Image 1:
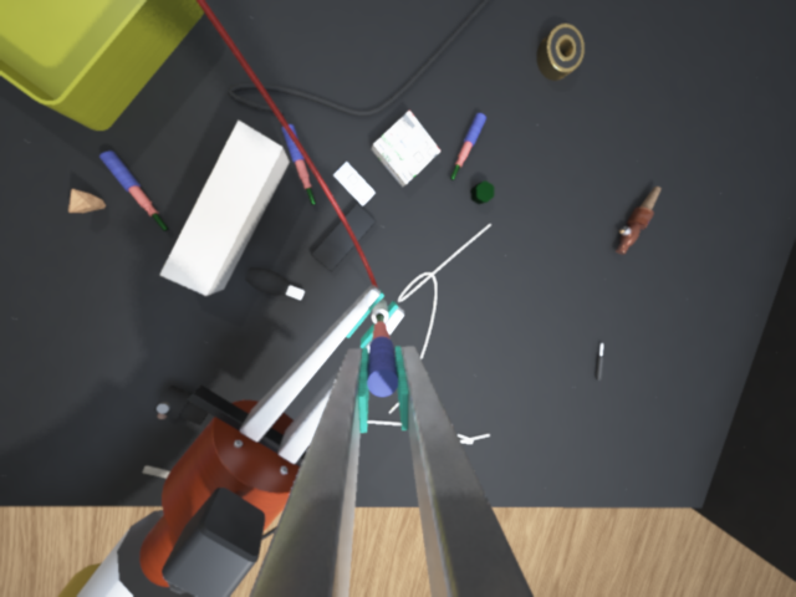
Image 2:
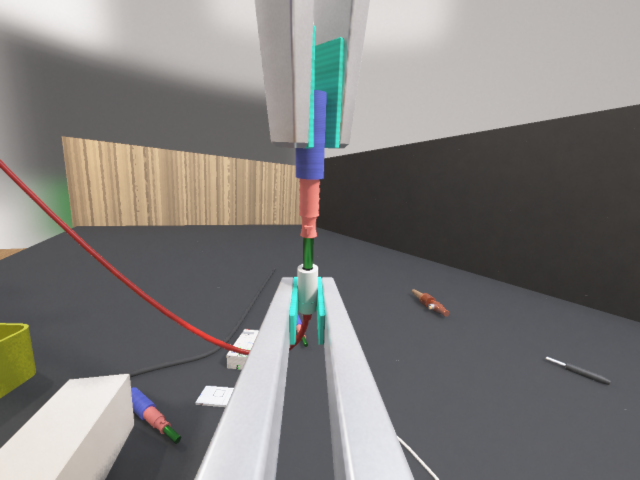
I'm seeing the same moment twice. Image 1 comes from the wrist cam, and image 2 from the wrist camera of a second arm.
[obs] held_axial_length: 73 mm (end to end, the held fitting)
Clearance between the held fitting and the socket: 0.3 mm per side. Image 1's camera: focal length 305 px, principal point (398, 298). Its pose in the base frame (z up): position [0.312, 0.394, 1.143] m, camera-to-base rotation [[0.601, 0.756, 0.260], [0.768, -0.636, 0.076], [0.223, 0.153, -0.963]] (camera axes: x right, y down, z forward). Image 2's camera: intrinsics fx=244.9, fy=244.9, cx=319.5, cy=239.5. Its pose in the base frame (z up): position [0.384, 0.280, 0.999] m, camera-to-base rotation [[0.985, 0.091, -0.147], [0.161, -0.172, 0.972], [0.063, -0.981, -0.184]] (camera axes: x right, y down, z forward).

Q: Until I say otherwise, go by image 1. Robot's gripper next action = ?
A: It's lined up and straight, so slide it straight in.
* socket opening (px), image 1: (380, 317)
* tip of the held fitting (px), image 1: (380, 317)
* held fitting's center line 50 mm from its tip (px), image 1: (381, 355)
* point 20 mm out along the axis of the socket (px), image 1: (380, 329)
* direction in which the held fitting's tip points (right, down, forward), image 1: [-0.07, -0.28, 0.96]
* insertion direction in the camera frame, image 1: [-0.07, -0.28, 0.96]
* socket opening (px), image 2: (307, 268)
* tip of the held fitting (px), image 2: (308, 266)
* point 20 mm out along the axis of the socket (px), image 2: (308, 229)
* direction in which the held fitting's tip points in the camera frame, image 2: [-0.03, 0.93, 0.37]
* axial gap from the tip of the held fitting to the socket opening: 1.0 mm
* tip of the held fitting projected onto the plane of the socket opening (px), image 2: (308, 268)
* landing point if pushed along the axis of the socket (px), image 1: (380, 317)

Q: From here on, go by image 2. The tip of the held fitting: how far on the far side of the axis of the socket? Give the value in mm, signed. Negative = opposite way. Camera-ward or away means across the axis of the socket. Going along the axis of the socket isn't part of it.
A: -0.1

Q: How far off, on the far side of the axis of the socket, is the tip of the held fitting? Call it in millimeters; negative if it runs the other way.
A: -0.1

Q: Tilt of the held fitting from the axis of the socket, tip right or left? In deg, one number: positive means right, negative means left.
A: 0

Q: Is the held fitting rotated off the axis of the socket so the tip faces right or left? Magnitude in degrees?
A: 0°
